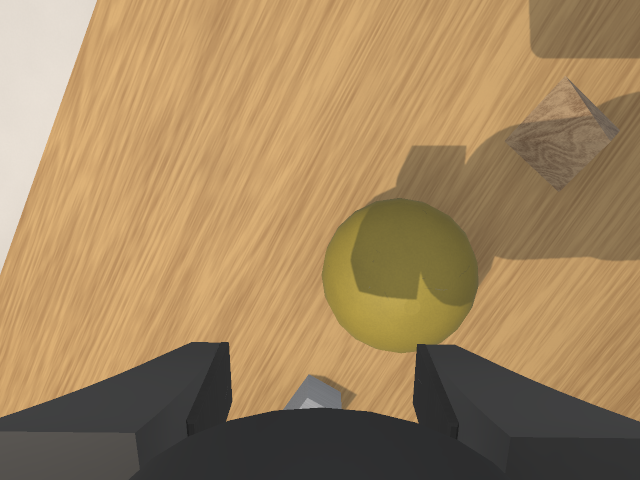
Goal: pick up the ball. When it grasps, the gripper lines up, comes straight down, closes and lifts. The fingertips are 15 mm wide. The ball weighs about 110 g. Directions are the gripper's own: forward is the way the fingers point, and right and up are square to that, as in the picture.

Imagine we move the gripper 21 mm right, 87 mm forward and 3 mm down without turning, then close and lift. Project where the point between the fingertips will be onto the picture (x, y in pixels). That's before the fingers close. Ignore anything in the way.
[373, 260]

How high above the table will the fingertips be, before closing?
57 mm

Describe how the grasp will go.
A finger hits the ball on the way in.

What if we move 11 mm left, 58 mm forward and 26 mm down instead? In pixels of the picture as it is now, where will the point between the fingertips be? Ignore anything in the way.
[292, 344]

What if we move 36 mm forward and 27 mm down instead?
[322, 381]

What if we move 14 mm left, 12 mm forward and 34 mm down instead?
[271, 454]

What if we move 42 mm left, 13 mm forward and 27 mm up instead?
[146, 239]

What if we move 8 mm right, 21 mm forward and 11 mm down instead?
[351, 364]

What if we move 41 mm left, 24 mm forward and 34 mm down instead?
[184, 425]
